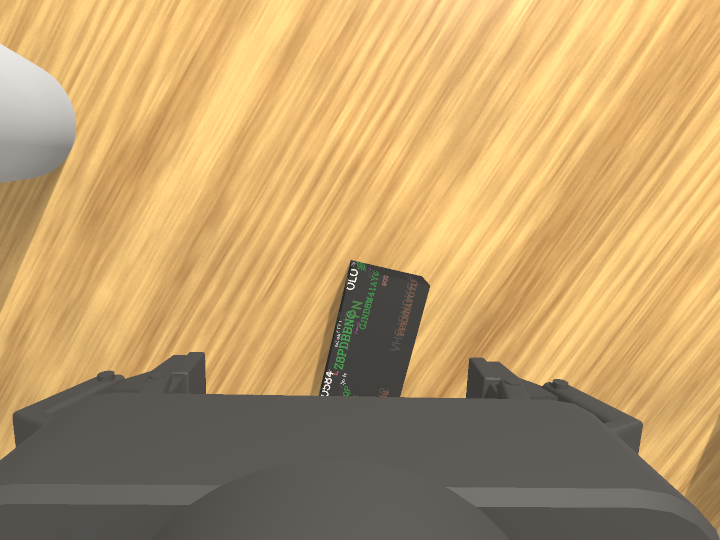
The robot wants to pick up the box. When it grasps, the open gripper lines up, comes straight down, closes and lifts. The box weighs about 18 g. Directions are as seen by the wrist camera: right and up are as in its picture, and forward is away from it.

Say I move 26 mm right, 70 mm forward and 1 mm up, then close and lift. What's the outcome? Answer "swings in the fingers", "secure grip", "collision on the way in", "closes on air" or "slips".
secure grip

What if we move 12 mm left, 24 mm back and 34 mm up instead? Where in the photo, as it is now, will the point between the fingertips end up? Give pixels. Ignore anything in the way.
[293, 293]

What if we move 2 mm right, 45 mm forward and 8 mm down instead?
[347, 376]

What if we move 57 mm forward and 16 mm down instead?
[343, 388]

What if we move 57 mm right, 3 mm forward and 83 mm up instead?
[492, 156]

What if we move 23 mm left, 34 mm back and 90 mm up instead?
[250, 99]

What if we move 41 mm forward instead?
[342, 361]

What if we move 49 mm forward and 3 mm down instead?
[342, 365]

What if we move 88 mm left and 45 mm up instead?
[93, 260]
